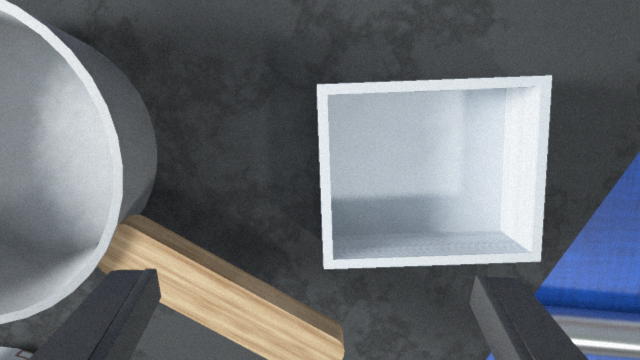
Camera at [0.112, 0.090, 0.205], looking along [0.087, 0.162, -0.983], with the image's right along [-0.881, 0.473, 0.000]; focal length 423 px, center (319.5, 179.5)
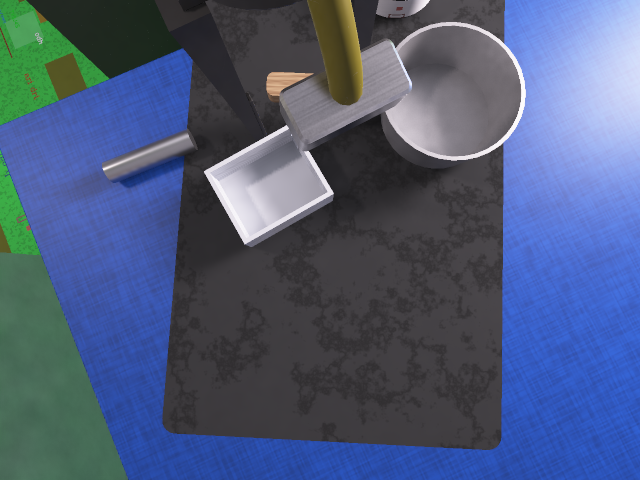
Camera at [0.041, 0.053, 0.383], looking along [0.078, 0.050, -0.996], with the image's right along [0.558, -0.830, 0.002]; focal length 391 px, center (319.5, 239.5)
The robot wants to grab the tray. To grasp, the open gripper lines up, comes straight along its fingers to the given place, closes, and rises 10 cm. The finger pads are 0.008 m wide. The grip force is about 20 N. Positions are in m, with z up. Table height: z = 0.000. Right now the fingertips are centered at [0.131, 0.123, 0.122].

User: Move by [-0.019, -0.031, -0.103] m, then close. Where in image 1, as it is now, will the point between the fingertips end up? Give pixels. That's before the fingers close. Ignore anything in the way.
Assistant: [322, 105]

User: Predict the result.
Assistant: It's held firmly, and lifts cleanly.

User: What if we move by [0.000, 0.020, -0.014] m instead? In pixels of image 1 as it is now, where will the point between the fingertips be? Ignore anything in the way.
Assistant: [355, 328]

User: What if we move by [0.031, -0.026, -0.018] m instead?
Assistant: [156, 223]

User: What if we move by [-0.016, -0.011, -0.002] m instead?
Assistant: [358, 204]

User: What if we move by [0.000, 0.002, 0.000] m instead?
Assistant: [320, 292]

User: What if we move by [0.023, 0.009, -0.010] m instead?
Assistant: [249, 343]

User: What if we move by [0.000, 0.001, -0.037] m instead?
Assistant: [319, 235]

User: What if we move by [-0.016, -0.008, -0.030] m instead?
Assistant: [353, 187]
